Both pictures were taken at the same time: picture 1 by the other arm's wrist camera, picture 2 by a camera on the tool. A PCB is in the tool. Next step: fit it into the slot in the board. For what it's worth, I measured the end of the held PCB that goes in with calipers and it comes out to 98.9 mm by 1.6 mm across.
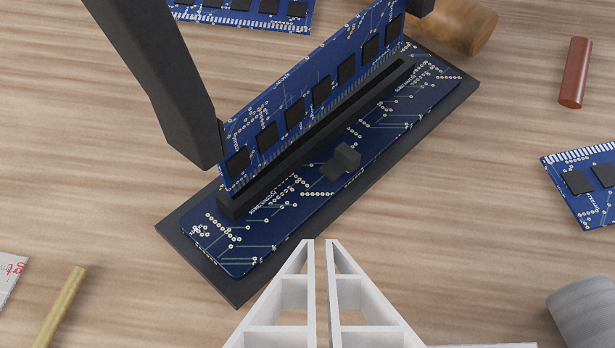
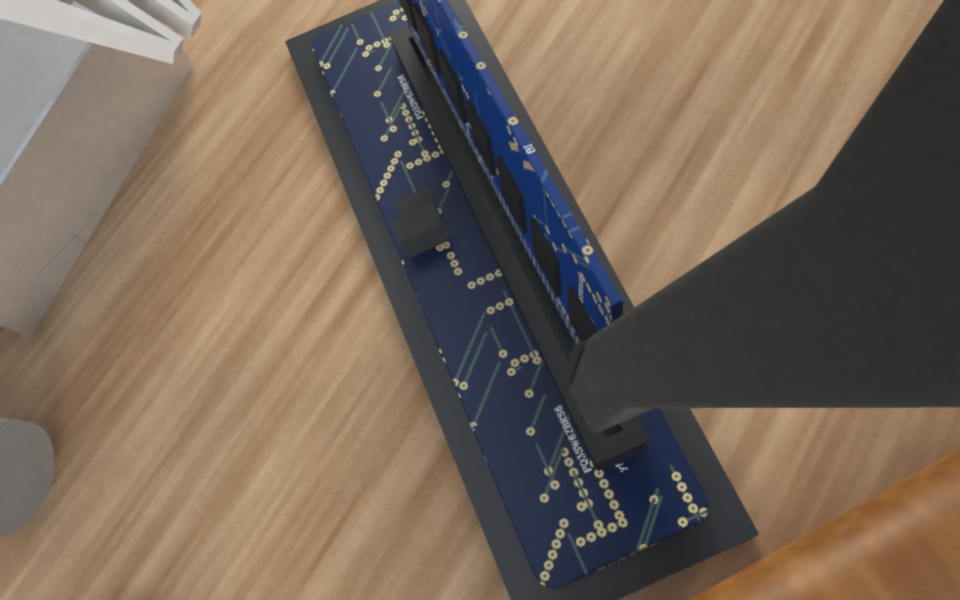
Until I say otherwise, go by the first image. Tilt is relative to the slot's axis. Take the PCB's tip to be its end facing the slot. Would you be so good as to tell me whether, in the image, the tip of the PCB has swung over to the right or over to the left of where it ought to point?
It has swung 5° over to the right.

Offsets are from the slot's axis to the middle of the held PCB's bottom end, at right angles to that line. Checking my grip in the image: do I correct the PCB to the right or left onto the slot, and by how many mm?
Right, 1.5 mm

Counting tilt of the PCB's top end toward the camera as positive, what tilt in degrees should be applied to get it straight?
-2°

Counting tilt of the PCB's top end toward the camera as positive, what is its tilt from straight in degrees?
2°

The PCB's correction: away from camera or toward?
Away from the camera.
